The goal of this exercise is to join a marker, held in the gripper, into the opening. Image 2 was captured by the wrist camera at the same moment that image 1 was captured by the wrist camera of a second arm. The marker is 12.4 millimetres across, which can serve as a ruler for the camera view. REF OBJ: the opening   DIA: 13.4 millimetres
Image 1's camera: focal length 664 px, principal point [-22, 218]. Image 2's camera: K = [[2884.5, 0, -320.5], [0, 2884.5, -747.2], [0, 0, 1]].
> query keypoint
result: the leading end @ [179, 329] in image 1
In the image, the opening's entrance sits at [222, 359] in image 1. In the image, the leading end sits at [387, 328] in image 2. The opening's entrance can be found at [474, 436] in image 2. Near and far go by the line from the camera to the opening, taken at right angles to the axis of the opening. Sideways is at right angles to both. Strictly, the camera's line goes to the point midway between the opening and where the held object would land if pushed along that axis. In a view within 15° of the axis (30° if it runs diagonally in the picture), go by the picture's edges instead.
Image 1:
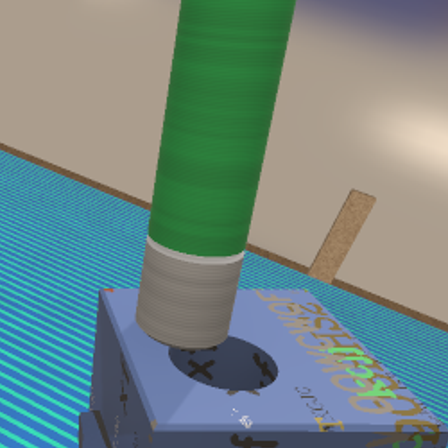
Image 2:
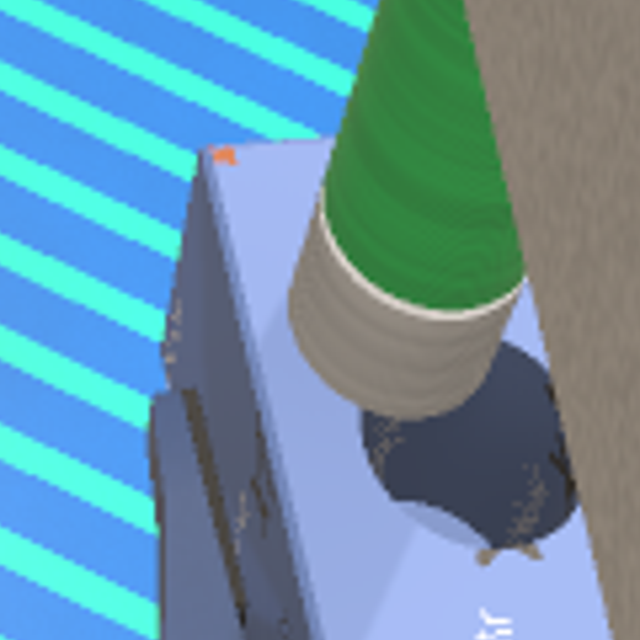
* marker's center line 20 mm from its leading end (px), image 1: [203, 193]
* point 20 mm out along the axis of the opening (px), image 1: [246, 214]
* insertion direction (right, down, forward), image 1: [-0.01, 0.93, 0.36]
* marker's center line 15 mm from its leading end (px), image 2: [433, 200]
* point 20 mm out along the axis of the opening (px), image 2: [535, 266]
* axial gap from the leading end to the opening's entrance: 0.000 m
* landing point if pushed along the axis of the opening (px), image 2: [386, 330]
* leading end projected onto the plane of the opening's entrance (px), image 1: [179, 331]

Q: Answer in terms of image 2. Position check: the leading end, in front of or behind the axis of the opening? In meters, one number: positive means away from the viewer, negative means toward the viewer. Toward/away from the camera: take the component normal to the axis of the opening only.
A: 0.004

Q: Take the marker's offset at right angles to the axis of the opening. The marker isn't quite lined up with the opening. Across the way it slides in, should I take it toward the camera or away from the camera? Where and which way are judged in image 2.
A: toward

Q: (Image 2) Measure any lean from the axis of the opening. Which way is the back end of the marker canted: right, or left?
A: It's canted right.

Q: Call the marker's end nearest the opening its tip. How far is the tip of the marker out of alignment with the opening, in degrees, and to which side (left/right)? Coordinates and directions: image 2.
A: 1.6 degrees, left
